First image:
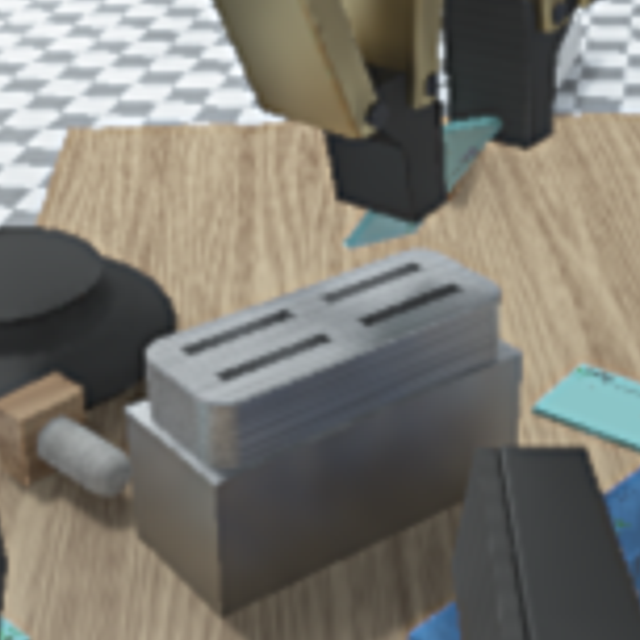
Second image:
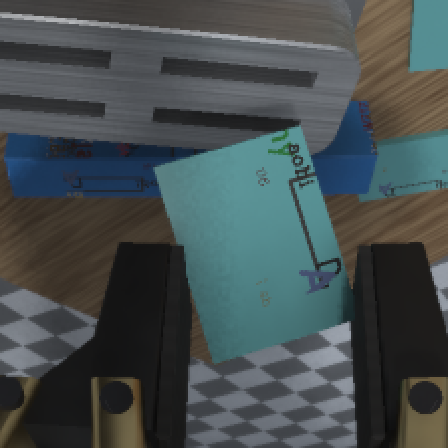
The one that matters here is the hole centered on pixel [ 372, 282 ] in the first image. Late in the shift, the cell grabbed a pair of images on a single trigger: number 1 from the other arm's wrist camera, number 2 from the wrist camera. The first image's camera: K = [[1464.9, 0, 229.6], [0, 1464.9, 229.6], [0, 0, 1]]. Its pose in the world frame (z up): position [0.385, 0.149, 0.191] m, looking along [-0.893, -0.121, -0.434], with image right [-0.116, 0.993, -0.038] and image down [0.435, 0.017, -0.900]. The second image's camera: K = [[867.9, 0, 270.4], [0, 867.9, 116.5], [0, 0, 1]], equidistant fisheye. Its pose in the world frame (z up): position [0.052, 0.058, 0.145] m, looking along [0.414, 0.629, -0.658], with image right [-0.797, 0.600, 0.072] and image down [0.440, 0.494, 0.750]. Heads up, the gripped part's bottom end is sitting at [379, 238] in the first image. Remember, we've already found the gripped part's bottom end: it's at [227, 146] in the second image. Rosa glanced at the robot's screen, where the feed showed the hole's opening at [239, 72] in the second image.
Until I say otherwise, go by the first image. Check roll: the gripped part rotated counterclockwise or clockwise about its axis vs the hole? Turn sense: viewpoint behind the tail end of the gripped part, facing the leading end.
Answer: counterclockwise
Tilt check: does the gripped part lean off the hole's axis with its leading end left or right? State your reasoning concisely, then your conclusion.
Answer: Leading end at [379, 238]
30 mm back along its center line: [464, 131]
If it were straight, that would be at [380, 100]
The difference has a component of 83.6 px right
At about 5.2 px/mm, that's 83.6 / 5.2 = 16.1 mm
Its tail end leans asin(16.1 / 30) = 32° that way, so its leading end points left
=> left
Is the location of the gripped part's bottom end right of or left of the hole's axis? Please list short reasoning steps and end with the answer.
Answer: Leading end at [379, 238], hole at [372, 282]
Gap along the axis ≈ 12.5 mm
Pushed straight in, it lands at [379, 292]
Its miss has a component of 6.5 px right
Scale that way ≈ 4.81 px/mm
Offset = 6.5 / 4.81 = 1.4 mm
=> right
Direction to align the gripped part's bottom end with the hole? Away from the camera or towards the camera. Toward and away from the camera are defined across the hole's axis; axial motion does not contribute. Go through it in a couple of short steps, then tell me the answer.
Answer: The first image: leading end at [379, 238], hole at [372, 282]
The second image: leading end at [227, 146], hole at [239, 72]
Let g be the gap along the axis, d the offset away from the first image's camera, and s the offset to the right in the first image
s ≈ 1.4 mm
In the first image it looks 8.9 mm out along the axis: 0.88 g + 0.47 d = 8.9
In the second image it looks 11.6 mm out along the axis: 0.72 g - 0.42 d + 0.56 s = 11.6
Solving: g = 12.5 mm, d = -4.4 mm
=> away
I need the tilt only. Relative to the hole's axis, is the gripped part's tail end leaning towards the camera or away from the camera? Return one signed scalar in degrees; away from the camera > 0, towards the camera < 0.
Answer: -8
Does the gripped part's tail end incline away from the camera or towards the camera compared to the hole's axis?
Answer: towards
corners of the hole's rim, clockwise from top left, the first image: [318, 296], [413, 261], [425, 268], [329, 303]
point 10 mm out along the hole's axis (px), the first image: [373, 239]
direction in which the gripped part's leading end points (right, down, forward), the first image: [-0.49, 0.69, 0.53]
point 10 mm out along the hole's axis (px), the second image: [242, 118]
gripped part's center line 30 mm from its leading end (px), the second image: [283, 329]
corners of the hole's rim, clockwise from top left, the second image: [163, 56], [318, 72], [312, 87], [160, 73]
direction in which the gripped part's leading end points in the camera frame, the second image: [-0.29, -0.94, 0.16]
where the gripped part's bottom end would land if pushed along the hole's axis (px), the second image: [224, 89]
